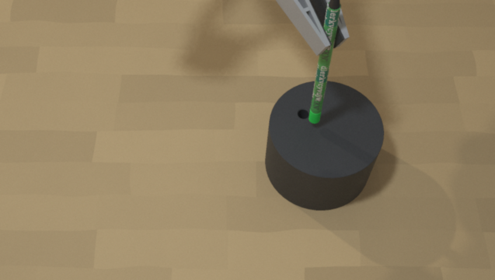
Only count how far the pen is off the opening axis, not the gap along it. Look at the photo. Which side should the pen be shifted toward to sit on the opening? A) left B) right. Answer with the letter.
A
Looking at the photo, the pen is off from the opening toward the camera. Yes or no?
Yes
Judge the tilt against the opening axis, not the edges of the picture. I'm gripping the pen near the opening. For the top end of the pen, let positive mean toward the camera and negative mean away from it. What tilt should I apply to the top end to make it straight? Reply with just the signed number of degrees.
2
